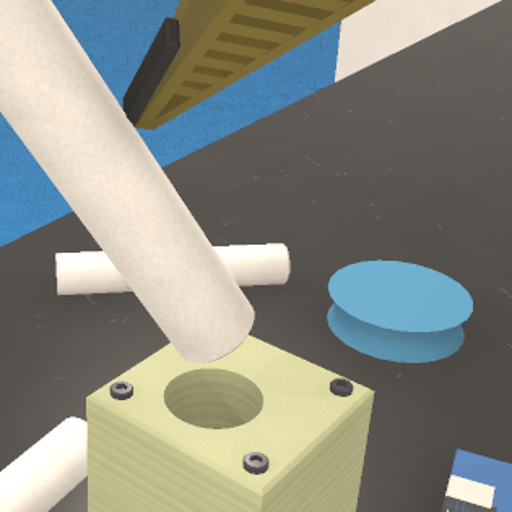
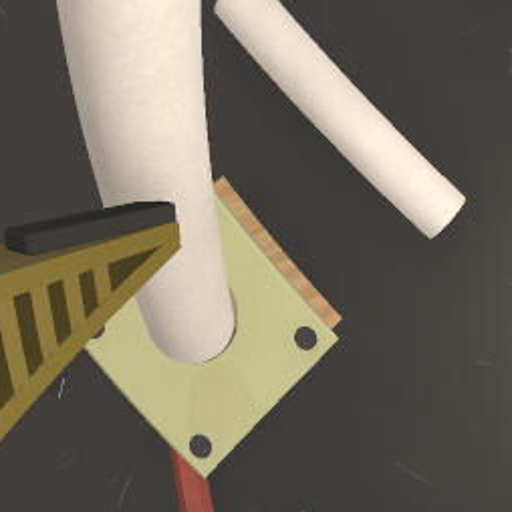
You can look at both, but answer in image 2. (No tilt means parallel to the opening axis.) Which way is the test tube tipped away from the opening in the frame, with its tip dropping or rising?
dropping
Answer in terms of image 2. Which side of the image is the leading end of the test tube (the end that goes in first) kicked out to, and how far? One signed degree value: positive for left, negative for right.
-4°
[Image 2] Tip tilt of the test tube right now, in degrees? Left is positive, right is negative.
-4°
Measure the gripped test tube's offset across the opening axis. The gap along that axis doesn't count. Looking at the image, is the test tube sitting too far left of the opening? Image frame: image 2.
No
